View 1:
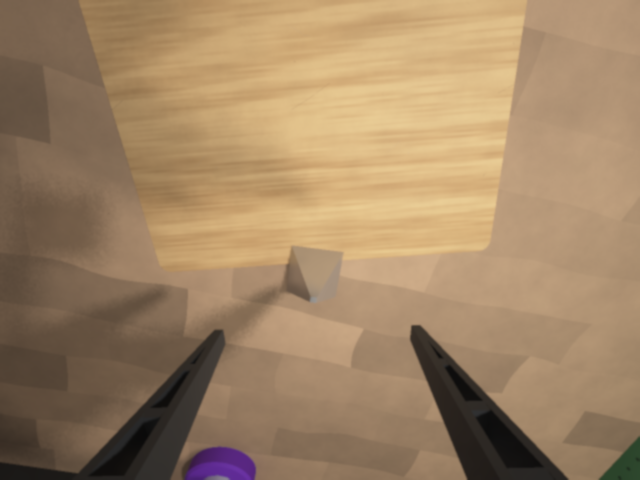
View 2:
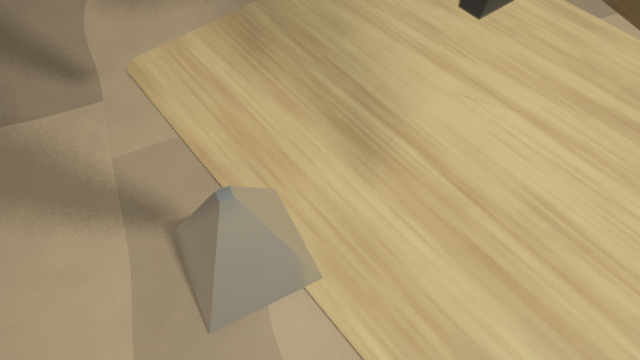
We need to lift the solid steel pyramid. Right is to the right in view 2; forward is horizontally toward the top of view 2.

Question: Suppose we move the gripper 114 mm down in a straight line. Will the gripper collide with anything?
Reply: No
